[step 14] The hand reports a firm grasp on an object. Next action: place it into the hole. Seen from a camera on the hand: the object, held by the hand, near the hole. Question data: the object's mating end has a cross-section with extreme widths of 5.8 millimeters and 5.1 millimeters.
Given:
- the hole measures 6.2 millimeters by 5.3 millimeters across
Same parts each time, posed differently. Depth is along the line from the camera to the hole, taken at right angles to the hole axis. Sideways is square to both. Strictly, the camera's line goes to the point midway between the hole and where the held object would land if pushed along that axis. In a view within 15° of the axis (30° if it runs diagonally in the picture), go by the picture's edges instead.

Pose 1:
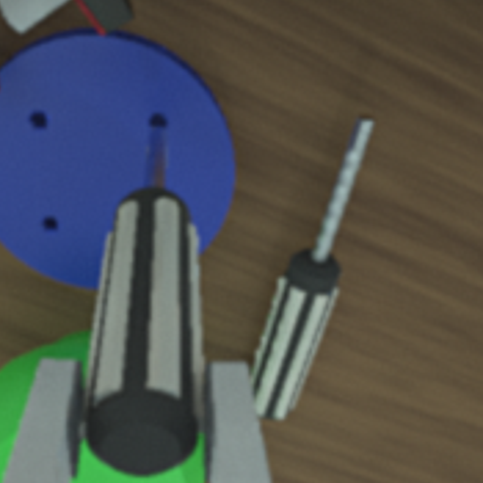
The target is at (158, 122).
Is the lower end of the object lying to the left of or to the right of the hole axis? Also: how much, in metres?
0.0000 m
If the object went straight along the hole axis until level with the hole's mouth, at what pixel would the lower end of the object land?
(158, 122)

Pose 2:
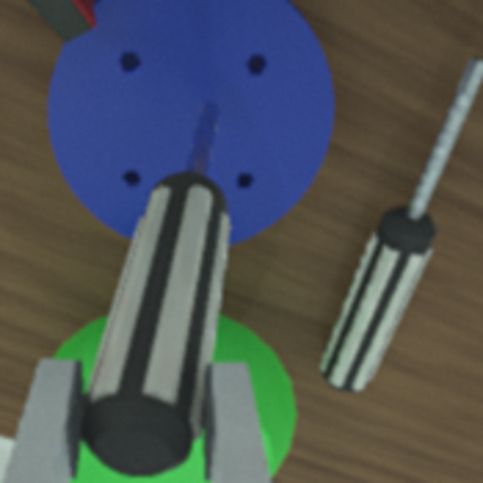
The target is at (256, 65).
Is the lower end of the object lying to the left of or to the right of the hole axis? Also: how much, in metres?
Left, 0.0157 m
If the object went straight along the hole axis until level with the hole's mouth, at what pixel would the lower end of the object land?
(209, 98)

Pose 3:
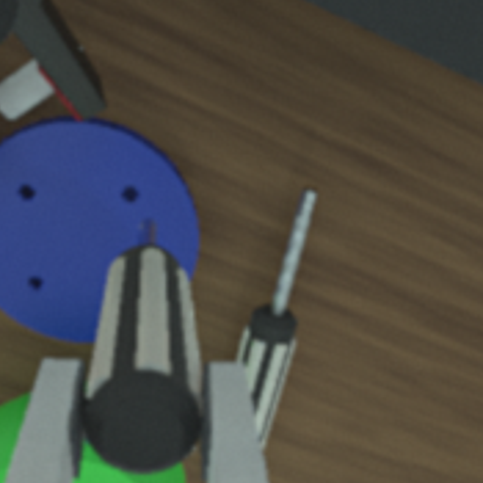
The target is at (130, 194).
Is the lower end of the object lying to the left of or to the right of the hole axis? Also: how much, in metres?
Right, 0.0071 m
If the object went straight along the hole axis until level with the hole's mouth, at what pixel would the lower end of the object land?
(149, 195)

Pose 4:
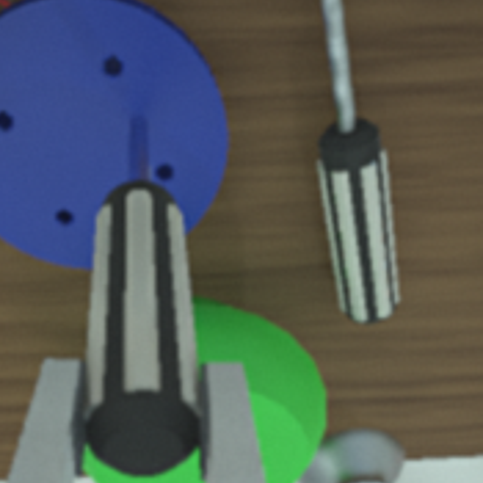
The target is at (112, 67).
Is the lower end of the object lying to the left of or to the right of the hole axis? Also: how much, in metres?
Right, 0.0075 m
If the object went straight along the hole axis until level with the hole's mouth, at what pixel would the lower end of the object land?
(137, 116)

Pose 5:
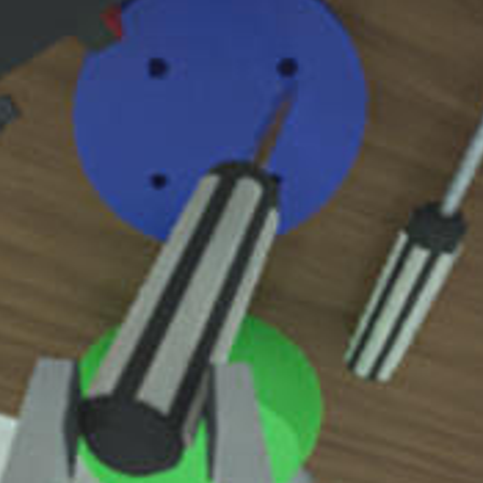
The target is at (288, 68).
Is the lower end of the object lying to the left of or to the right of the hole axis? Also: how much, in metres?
Left, 0.0007 m
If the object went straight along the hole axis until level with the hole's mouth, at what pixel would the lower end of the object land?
(287, 74)
